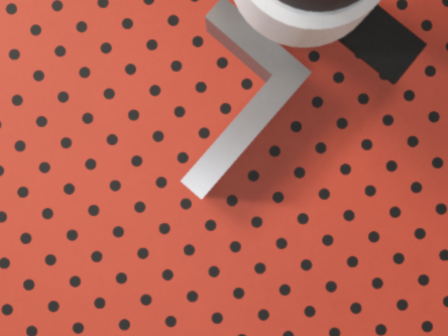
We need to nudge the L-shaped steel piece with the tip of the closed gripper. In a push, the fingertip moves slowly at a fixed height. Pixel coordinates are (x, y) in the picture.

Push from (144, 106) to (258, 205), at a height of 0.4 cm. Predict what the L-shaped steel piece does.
It slides, and turns counterclockwise by about 45° (seen from above).
